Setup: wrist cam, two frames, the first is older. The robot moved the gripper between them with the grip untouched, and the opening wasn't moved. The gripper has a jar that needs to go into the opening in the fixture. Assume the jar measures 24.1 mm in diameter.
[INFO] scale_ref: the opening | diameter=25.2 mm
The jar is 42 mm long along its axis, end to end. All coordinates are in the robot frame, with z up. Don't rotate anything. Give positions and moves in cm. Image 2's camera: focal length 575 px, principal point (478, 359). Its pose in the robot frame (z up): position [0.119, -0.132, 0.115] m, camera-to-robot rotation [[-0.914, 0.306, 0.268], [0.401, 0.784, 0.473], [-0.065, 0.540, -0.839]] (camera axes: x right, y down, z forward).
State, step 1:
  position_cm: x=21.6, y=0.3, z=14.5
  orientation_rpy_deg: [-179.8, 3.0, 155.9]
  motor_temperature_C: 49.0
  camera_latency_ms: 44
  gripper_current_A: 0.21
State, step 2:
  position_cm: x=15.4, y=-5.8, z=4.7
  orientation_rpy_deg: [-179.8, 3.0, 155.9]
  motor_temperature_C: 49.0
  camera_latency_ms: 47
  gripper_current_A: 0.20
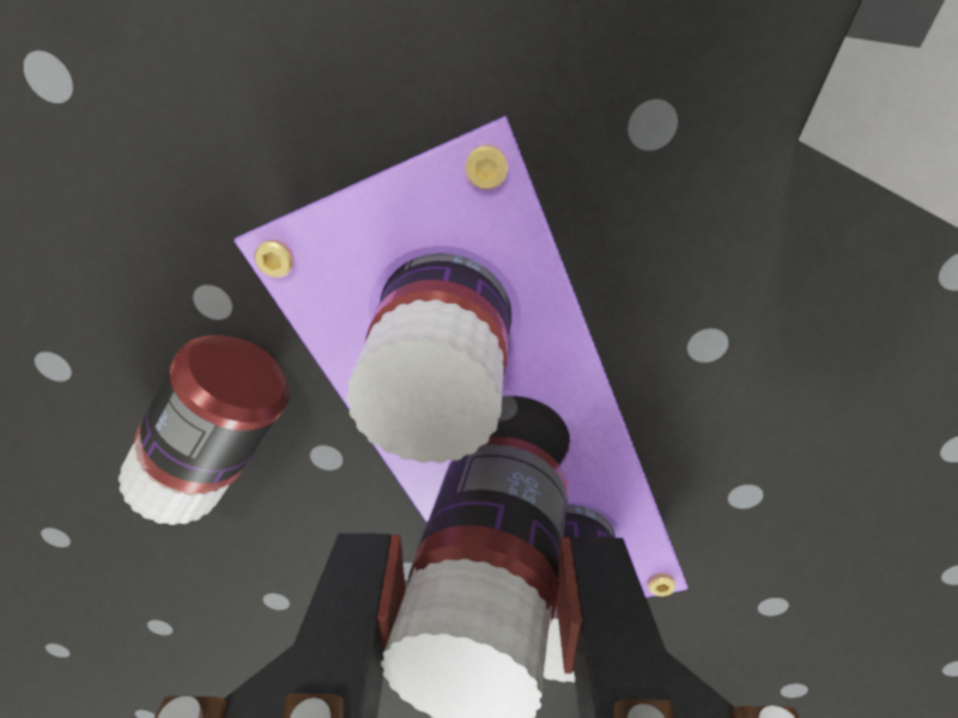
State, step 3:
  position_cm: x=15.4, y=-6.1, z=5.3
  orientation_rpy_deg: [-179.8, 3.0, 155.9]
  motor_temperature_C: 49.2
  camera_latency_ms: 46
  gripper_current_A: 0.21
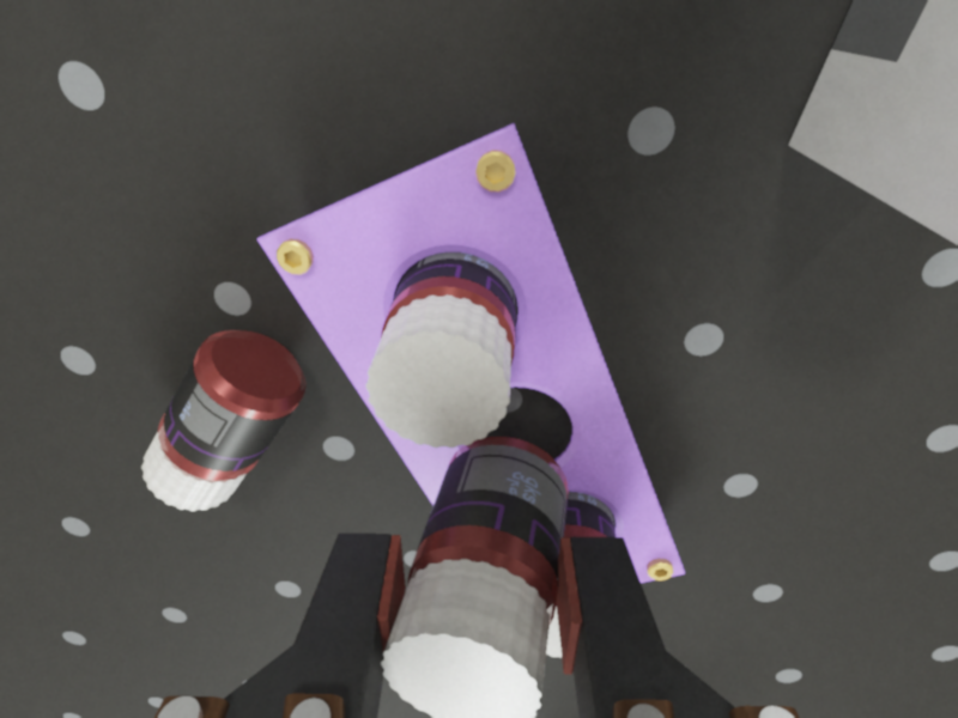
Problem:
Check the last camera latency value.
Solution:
46 ms

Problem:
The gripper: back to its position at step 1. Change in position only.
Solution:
x=6.2, y=6.4, z=9.2

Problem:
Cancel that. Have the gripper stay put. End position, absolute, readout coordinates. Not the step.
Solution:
x=15.4, y=-6.1, z=5.3
